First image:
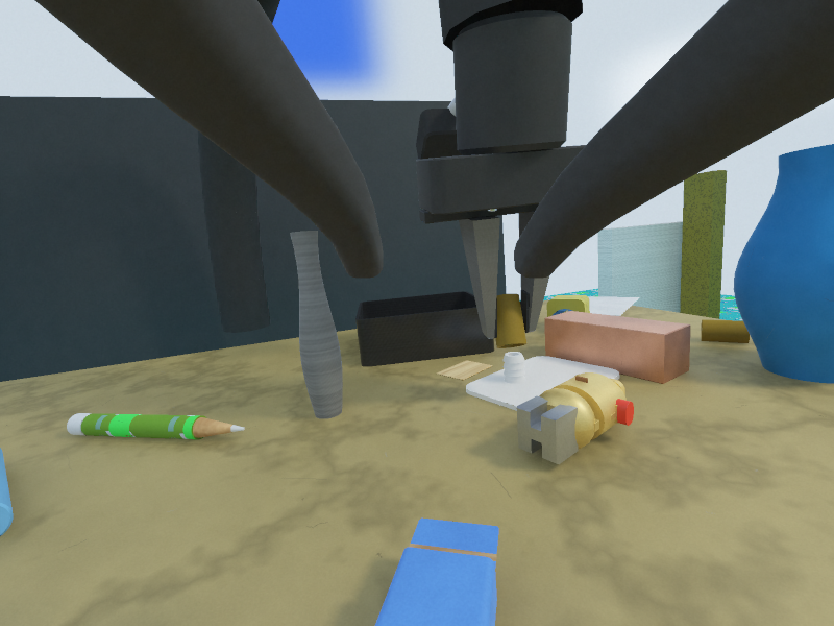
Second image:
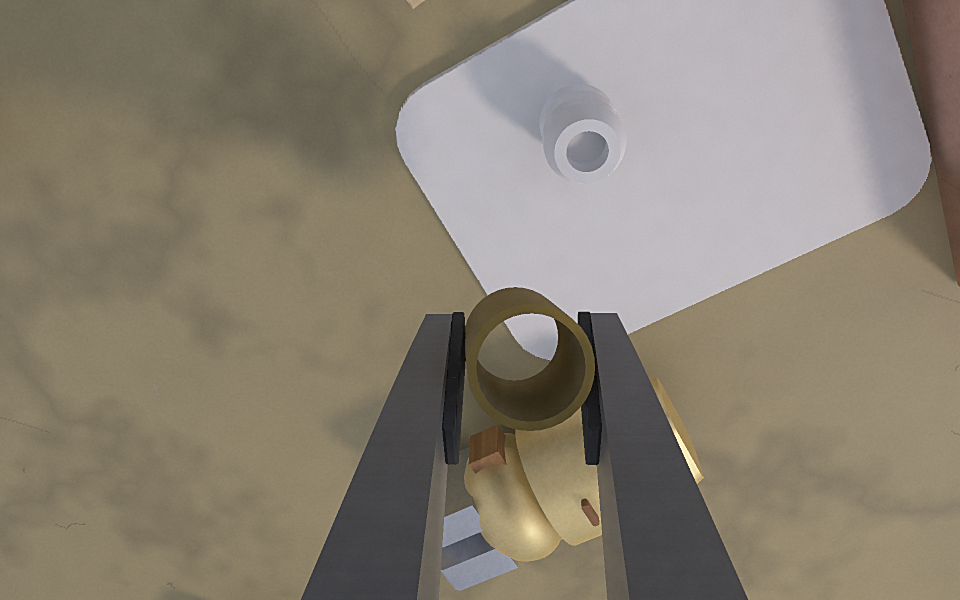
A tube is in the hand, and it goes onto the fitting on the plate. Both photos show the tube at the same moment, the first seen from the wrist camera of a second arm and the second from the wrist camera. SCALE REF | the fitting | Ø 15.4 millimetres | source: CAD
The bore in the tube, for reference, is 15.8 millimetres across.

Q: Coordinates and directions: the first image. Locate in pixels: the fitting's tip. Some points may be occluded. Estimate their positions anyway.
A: (513, 353)

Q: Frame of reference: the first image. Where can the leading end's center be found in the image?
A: (511, 346)

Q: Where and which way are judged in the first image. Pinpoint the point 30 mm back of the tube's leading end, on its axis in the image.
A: (504, 299)

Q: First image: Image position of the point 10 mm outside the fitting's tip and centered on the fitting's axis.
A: (512, 340)

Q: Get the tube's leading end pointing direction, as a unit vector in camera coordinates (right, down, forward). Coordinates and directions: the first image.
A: [0.10, 0.97, -0.22]

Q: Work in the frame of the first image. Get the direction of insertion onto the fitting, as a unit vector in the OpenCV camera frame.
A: [0.09, 0.98, 0.18]

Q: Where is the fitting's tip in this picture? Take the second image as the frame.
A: (587, 151)

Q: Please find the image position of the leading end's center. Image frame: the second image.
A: (514, 337)

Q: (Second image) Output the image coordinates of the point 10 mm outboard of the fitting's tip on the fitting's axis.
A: (593, 170)

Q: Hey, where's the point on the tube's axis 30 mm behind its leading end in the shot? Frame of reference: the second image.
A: (530, 366)

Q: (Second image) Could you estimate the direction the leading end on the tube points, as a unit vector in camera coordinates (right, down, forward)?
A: [-0.03, -0.09, 1.00]

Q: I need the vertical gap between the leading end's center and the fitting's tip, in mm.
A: 15.2 mm

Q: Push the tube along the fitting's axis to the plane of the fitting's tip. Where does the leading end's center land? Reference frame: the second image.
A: (512, 298)

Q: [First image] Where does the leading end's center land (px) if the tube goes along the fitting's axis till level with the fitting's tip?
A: (512, 369)

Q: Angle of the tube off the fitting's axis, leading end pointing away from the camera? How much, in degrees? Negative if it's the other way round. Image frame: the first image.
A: -22

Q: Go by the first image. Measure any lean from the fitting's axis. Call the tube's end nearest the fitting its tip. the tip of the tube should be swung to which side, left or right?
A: left

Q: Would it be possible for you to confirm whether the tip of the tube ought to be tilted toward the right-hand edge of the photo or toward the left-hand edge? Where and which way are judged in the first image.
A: It ought to be tilted toward the left-hand edge.

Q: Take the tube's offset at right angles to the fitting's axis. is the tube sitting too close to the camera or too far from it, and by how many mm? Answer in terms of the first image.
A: too close to the camera, 32.8 mm

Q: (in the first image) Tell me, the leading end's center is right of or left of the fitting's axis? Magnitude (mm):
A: left, 0.8 mm

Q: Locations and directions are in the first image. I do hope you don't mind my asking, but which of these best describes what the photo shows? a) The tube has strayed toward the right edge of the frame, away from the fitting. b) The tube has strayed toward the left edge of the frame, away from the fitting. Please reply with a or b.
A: b

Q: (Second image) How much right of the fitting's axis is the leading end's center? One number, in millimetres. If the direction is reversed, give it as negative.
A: -18.2

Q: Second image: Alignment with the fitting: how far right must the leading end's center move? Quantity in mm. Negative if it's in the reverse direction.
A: 18.2
